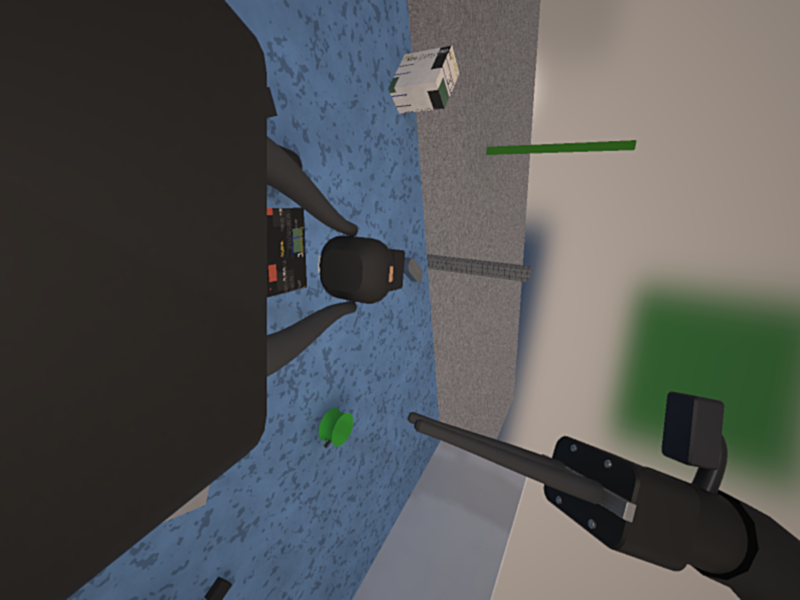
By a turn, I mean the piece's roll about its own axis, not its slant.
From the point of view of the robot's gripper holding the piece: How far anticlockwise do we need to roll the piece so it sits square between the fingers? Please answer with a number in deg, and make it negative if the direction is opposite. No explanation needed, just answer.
6

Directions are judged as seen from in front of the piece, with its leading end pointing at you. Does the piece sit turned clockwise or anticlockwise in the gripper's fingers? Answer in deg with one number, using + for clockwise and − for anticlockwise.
-6

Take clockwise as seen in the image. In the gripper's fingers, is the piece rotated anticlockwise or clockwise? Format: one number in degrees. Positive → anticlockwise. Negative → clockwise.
-6

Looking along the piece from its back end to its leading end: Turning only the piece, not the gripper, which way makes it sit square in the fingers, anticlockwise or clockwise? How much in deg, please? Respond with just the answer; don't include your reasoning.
6° anticlockwise

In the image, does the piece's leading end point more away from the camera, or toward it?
away
